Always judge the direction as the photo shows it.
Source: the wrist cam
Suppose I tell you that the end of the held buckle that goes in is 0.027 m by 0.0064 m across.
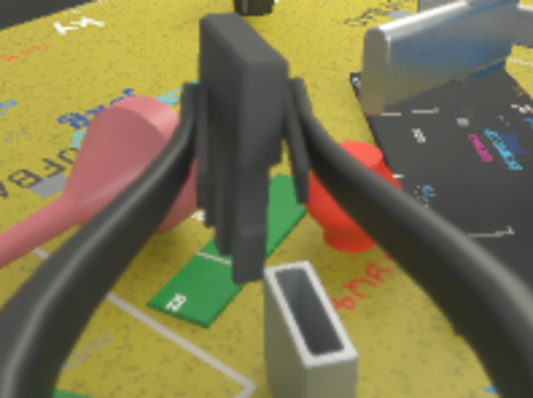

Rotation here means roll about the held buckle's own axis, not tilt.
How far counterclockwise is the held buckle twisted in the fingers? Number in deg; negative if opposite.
16.2

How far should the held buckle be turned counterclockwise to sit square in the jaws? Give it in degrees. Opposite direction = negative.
-16.2
